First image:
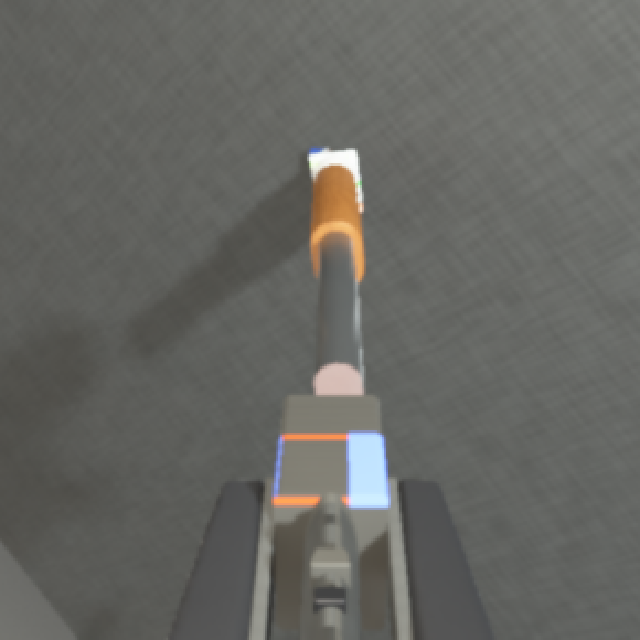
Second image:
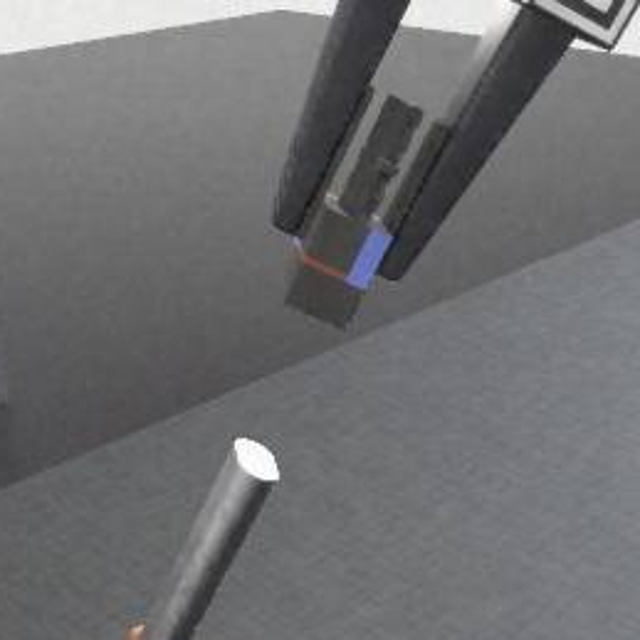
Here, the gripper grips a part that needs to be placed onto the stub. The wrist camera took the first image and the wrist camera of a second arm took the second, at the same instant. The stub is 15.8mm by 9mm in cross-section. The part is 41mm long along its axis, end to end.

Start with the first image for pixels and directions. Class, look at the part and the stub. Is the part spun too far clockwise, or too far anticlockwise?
clockwise

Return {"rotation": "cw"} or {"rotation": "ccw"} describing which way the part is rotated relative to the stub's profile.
{"rotation": "cw"}

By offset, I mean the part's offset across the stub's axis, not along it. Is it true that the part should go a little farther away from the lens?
Yes

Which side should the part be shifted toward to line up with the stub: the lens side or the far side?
the far side

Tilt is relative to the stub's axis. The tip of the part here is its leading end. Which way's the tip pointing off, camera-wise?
Away from the camera.

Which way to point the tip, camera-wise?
Toward the camera.

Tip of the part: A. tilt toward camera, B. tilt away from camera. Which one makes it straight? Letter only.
A

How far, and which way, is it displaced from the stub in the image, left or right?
2 mm left

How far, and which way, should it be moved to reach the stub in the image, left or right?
2 mm right
